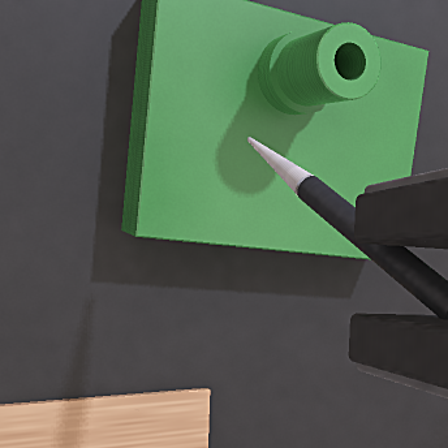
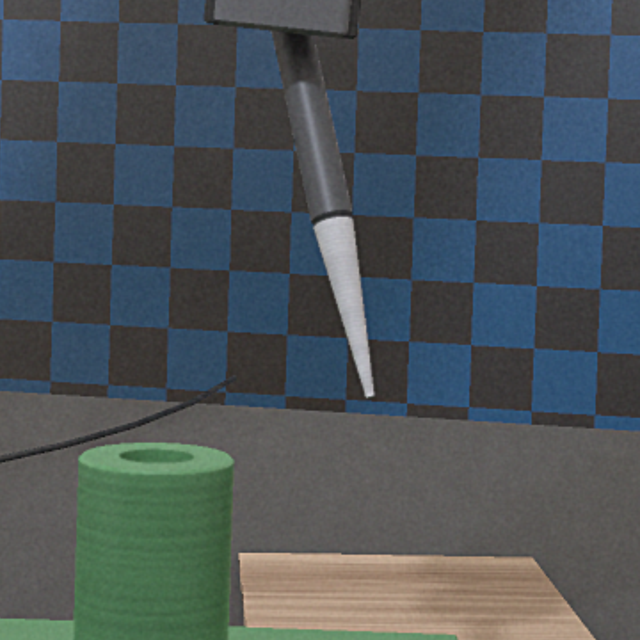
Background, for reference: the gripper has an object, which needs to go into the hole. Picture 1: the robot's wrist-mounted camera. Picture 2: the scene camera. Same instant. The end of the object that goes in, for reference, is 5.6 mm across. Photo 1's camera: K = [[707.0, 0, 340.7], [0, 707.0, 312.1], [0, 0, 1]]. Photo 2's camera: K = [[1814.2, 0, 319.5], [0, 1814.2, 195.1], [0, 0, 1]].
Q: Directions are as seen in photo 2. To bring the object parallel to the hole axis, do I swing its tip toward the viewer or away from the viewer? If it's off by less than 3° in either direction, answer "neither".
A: Away
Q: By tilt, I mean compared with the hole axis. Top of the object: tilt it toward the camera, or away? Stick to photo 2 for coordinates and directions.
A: Toward
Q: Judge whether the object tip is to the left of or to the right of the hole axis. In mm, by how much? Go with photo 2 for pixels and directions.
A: Right, 27 mm
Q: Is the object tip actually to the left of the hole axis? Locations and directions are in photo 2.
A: No
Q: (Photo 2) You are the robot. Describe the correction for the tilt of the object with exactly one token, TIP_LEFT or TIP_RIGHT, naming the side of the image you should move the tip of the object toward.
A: TIP_LEFT
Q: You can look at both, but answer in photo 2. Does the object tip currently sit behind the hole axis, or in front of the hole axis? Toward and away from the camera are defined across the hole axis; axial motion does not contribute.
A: Behind
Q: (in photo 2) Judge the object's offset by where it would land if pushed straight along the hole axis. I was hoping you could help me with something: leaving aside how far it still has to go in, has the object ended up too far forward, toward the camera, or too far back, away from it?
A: back
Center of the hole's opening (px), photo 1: (350, 61)
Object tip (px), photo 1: (249, 139)
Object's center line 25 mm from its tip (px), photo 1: (305, 185)
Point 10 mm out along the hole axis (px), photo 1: (369, 56)
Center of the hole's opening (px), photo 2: (156, 456)
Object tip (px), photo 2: (370, 397)
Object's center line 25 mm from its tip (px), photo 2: (334, 227)
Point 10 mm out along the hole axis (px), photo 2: (159, 375)
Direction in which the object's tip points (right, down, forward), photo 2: [0.19, 0.92, -0.34]
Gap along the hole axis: 5 mm
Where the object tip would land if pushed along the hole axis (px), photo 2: (369, 430)
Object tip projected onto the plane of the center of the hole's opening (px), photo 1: (242, 139)
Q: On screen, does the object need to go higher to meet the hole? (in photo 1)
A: Yes
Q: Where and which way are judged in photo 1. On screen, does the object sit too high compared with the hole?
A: No
